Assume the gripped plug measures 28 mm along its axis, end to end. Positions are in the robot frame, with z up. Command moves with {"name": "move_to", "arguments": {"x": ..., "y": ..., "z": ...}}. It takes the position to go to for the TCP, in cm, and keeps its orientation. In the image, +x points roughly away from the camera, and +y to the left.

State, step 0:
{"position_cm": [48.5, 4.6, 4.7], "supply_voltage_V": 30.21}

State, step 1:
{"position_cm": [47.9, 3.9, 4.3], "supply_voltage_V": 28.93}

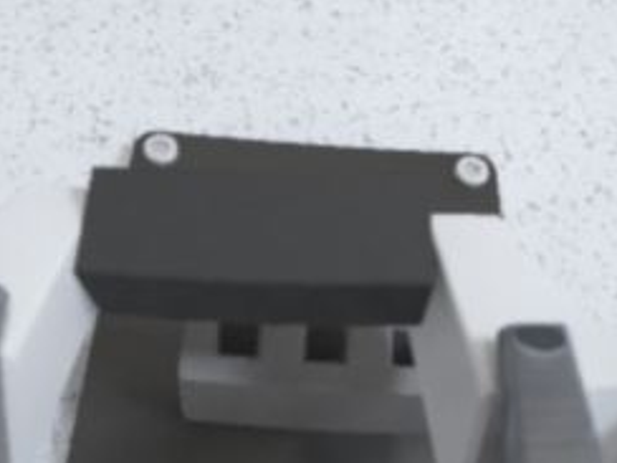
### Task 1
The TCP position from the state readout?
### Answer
[47.9, 3.9, 4.3]

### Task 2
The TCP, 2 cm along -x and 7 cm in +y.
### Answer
{"name": "move_to", "arguments": {"x": 45.9, "y": 10.9, "z": 4.3}}

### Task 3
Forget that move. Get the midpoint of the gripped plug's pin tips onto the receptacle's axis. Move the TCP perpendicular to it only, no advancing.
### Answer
{"name": "move_to", "arguments": {"x": 47.8, "y": 3.1, "z": 4.3}}
